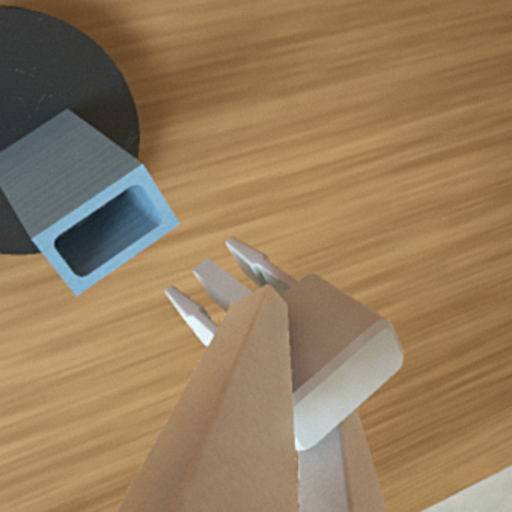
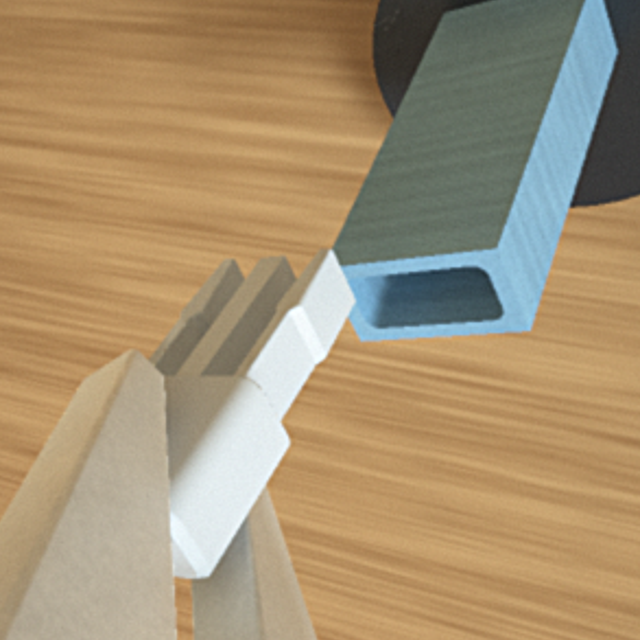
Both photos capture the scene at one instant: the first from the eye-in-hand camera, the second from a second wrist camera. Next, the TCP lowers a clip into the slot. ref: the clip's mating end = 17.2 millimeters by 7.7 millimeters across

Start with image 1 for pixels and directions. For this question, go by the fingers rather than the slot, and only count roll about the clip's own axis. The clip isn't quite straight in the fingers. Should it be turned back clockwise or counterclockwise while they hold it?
It should be turned back counterclockwise, 7 degrees.
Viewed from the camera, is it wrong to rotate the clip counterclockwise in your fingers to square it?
No
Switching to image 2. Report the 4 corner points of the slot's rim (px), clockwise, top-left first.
(343, 279), (484, 264), (508, 319), (369, 329)
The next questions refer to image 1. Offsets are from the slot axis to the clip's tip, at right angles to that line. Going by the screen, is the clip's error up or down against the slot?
The error is down on the screen.
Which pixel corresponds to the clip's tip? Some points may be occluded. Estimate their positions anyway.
(208, 278)
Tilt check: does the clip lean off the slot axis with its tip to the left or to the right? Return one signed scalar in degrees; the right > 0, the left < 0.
-6
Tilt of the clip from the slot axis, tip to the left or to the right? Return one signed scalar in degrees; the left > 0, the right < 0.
6
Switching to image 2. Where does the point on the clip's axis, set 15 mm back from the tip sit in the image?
(228, 365)
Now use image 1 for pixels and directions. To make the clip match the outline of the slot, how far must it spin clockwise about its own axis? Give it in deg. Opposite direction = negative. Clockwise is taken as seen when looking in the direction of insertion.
1
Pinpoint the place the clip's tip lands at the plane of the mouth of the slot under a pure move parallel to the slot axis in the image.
(188, 259)
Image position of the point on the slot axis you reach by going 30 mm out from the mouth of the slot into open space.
(165, 293)
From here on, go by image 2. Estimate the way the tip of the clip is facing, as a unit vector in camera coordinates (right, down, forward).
[0.50, -0.68, 0.53]
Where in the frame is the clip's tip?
(287, 280)
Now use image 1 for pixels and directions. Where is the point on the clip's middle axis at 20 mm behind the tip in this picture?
(267, 325)
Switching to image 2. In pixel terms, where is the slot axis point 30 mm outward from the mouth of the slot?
(347, 489)
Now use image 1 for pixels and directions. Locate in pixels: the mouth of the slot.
(109, 231)
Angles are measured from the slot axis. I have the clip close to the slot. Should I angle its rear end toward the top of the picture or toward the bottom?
Top
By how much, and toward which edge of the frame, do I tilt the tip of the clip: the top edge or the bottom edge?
3° toward the bottom edge
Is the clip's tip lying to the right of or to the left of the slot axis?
Right
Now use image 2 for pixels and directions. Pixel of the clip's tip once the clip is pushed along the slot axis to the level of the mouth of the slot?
(315, 224)
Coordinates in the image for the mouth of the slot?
(423, 299)
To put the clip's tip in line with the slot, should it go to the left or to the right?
Right
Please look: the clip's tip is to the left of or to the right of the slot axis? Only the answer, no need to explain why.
Left
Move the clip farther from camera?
Yes
